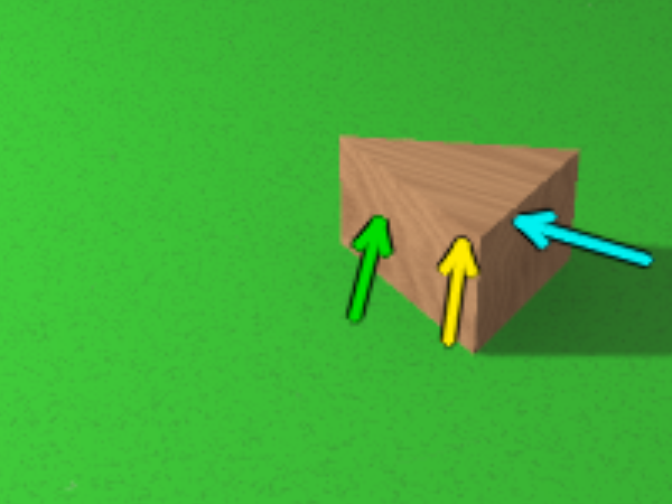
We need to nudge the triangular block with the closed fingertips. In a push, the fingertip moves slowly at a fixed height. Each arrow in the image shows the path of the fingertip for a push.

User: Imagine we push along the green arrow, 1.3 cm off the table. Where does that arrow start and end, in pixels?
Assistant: From [354, 316] to [379, 222]

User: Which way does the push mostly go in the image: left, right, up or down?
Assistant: up

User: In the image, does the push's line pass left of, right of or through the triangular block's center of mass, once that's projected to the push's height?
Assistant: Left of it

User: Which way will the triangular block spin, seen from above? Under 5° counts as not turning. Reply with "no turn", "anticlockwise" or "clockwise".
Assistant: clockwise
